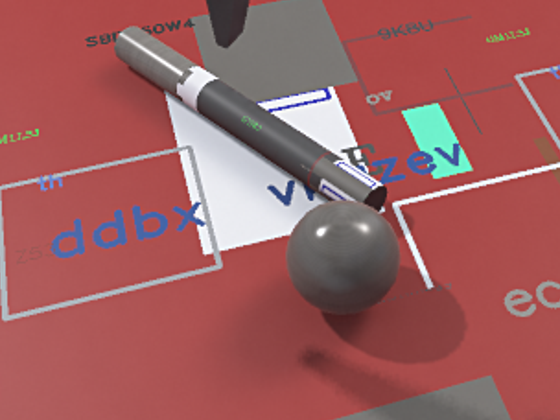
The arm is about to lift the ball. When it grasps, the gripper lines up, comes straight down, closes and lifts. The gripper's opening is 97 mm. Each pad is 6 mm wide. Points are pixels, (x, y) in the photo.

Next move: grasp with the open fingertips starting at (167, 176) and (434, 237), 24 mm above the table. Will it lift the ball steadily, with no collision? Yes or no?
No
